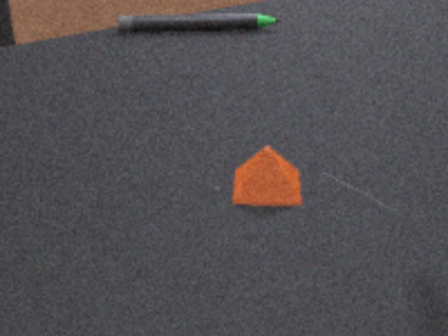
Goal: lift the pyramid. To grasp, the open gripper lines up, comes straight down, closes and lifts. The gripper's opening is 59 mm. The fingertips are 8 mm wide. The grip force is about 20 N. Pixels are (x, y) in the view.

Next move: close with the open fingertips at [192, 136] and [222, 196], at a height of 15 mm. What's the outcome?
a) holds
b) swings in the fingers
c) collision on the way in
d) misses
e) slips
d
